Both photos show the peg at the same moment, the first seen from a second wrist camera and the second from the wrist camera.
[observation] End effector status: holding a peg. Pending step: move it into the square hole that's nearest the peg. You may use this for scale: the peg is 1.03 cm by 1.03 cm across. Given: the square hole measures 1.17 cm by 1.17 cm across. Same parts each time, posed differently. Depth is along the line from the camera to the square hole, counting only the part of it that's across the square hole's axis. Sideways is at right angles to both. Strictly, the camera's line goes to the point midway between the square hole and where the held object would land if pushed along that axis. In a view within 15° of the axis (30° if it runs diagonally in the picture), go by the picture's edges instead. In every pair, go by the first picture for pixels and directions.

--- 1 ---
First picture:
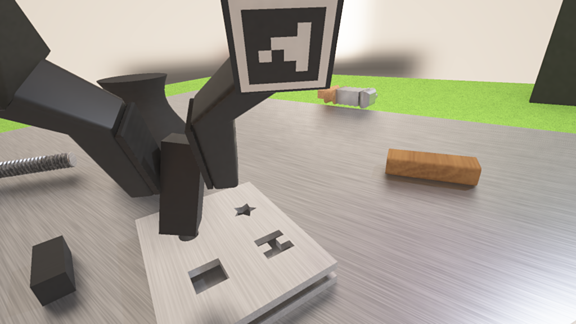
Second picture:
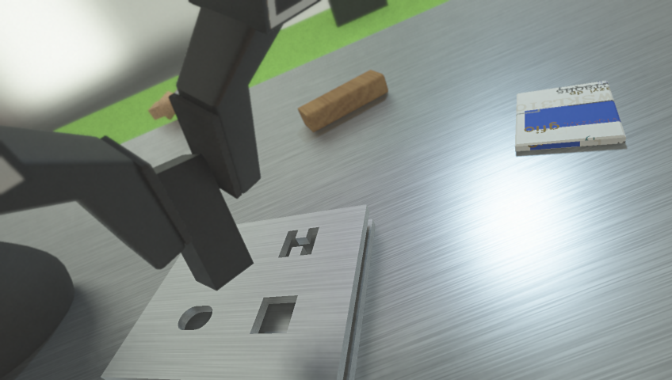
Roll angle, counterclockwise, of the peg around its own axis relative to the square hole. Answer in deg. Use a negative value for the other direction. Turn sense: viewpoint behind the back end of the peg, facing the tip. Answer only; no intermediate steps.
-25.8

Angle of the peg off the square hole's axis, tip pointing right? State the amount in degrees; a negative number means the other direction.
-14.6

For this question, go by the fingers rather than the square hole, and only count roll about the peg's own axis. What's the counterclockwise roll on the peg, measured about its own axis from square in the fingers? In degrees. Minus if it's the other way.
0.8

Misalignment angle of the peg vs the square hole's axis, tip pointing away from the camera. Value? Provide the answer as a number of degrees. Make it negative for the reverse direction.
-2.3

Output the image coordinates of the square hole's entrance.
(208, 274)

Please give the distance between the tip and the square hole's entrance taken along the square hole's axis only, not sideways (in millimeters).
24.2 mm

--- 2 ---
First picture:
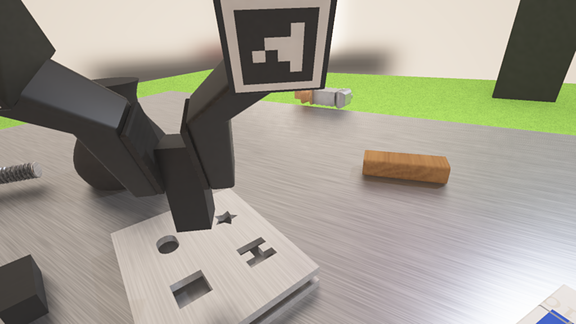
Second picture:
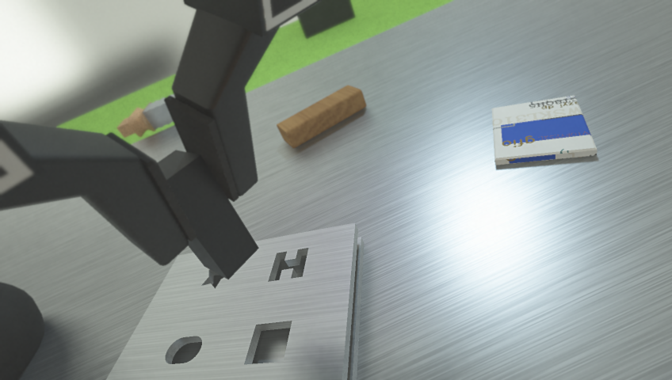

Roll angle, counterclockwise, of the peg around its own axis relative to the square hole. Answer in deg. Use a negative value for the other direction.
-30.6

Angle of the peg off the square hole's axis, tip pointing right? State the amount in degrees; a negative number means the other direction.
-0.5

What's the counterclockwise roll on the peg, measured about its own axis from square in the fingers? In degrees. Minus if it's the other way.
0.0

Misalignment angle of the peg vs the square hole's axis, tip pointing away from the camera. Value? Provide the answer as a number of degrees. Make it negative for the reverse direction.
2.1

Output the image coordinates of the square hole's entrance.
(191, 287)

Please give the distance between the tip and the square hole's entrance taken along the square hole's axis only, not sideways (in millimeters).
27.0 mm

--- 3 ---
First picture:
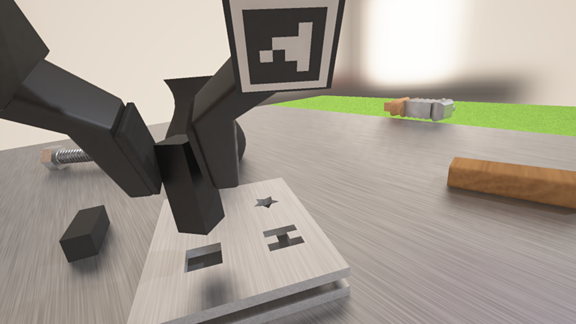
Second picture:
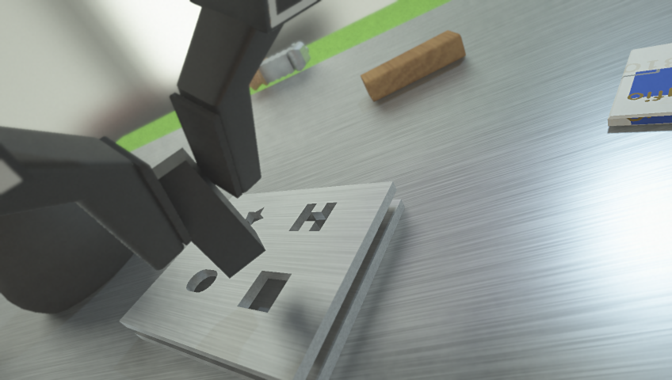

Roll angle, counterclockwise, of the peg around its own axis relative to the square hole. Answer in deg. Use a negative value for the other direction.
-35.0

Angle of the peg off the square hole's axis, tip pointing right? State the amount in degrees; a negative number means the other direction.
2.8

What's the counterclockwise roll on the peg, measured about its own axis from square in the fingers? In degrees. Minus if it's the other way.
-24.8

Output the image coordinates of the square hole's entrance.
(203, 256)

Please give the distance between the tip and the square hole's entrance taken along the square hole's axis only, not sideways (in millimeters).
12.1 mm

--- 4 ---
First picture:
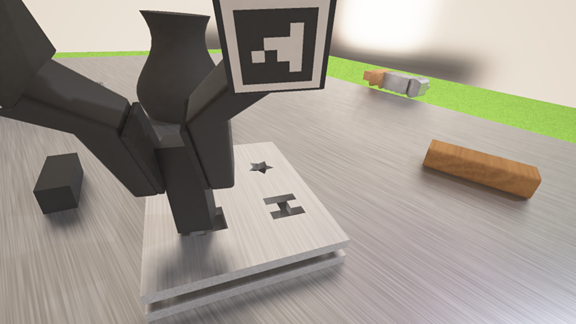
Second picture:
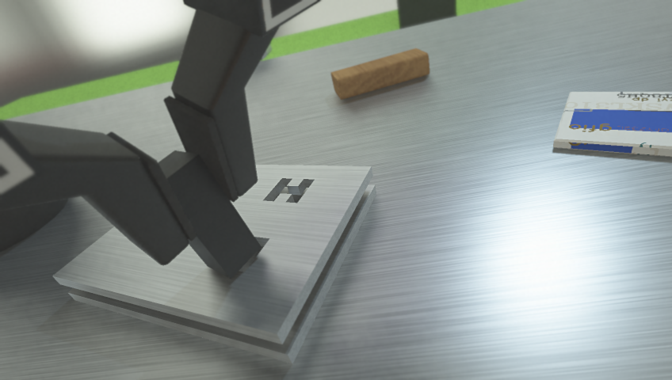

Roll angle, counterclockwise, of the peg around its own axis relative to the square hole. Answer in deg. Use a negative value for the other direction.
-15.3

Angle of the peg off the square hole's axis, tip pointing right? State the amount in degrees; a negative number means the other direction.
5.7

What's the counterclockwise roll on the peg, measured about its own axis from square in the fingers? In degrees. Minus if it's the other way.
0.0

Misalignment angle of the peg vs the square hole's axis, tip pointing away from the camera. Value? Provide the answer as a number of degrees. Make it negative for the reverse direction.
-5.0

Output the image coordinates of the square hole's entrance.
(206, 220)

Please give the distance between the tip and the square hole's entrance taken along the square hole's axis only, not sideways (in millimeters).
1.1 mm

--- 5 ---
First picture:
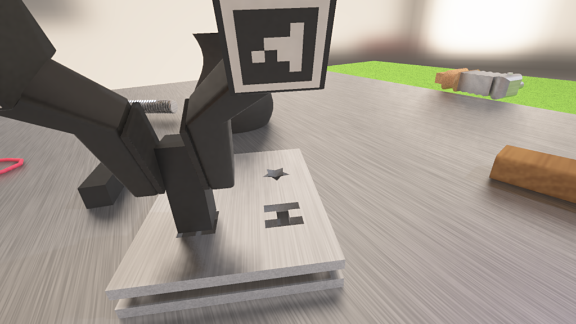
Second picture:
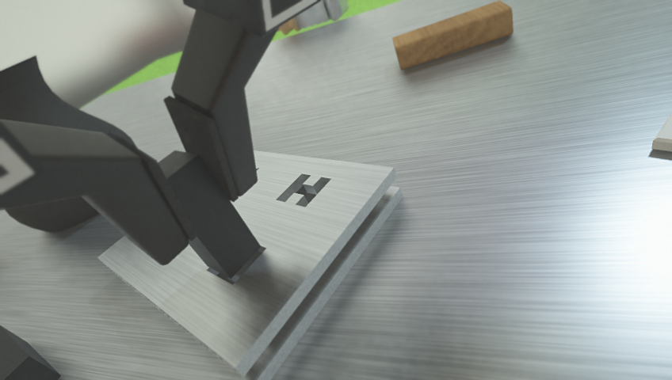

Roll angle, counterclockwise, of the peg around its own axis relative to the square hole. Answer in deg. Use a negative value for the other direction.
0.0

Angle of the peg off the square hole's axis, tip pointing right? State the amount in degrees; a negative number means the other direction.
0.0

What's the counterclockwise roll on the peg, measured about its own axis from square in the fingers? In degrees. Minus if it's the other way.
0.0

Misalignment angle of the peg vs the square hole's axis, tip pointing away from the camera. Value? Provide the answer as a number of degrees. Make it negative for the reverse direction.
0.0

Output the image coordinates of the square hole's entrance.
(198, 223)

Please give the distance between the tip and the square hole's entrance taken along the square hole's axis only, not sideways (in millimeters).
1.0 mm
